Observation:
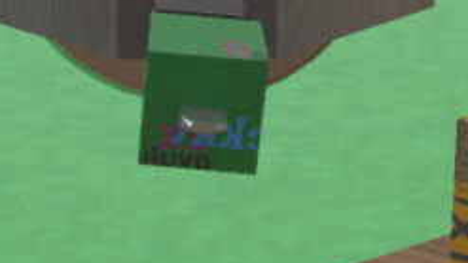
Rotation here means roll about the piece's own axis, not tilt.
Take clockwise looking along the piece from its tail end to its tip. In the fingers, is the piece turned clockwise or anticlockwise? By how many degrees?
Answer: 5 deg anticlockwise
